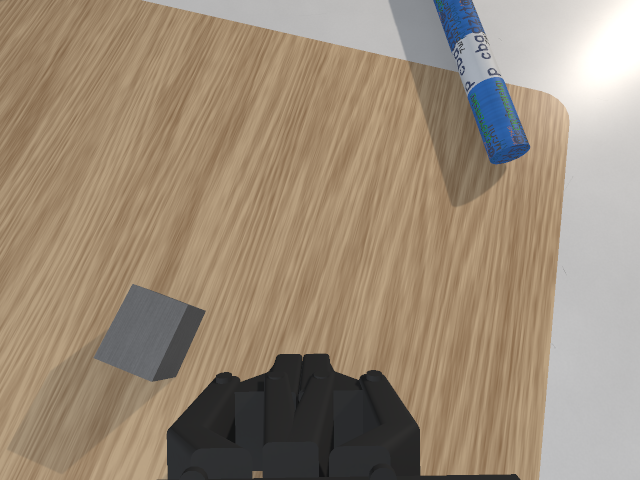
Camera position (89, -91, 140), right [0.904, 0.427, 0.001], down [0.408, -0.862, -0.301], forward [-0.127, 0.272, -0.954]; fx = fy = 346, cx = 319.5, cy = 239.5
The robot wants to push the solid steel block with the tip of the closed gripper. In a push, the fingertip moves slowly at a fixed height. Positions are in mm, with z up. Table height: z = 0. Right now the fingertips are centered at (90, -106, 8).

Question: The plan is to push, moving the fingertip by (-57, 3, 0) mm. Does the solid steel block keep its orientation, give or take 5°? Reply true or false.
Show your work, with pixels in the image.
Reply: The push goes from (303, 388) to (170, 310).
In the image, it goes mostly left.
The center of mass is at (155, 332).
The push's line passes above the center of mass.
Pushing left, above the center of mass, turns it counterclockwise.
Answer: false
